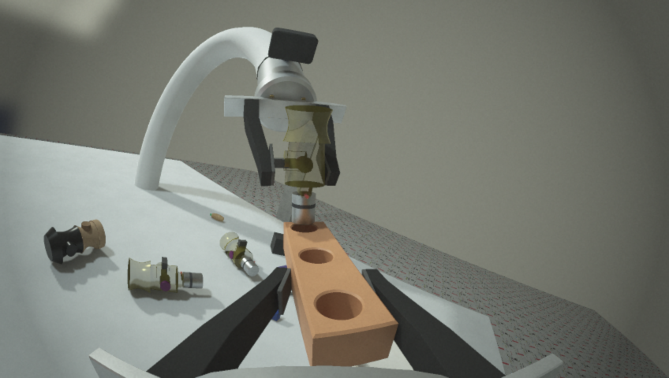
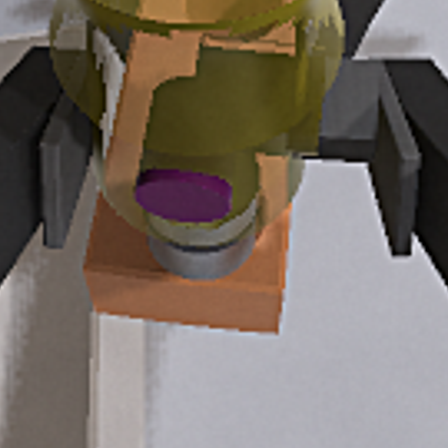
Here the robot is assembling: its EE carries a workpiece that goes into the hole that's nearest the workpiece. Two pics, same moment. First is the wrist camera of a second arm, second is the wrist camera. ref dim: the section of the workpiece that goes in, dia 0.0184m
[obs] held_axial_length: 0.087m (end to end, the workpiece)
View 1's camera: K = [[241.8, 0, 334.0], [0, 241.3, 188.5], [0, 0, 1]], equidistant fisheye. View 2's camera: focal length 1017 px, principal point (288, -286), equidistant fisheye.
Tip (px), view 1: (303, 221)
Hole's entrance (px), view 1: (304, 227)
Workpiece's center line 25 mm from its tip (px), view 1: (304, 190)
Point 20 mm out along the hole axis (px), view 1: (305, 202)
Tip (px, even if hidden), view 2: (201, 234)
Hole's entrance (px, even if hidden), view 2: (205, 208)
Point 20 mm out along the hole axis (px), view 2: (204, 155)
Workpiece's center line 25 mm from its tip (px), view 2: (199, 167)
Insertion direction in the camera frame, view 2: [-0.06, 0.80, 0.59]
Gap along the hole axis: 2.6 mm
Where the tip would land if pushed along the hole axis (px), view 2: (201, 240)
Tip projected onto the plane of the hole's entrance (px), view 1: (302, 224)

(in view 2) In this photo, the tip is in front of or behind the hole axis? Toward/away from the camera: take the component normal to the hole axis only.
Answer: In front

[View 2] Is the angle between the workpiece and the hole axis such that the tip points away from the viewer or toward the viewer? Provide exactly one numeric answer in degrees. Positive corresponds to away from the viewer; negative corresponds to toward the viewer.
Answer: 0

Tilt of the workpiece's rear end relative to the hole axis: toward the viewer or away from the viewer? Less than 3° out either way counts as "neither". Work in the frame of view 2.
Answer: neither

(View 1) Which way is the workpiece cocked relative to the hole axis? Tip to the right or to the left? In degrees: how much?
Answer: 0°
